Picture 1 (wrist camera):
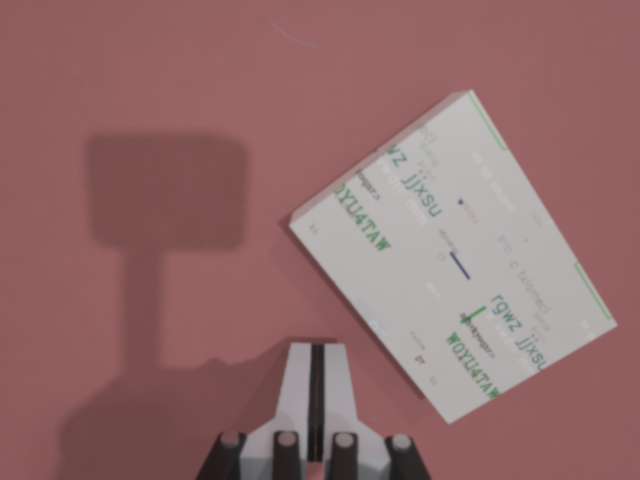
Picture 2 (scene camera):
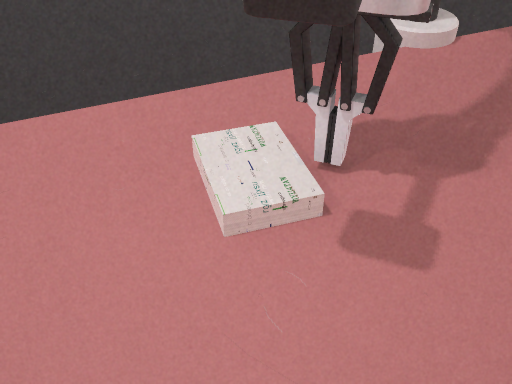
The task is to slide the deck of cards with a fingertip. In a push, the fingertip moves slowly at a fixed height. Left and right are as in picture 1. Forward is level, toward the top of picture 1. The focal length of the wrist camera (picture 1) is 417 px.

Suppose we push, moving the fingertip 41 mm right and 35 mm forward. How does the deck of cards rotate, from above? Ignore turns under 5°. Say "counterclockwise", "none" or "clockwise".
none

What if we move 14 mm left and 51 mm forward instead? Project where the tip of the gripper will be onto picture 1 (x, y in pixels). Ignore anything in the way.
(277, 231)

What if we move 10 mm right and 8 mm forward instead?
(343, 341)
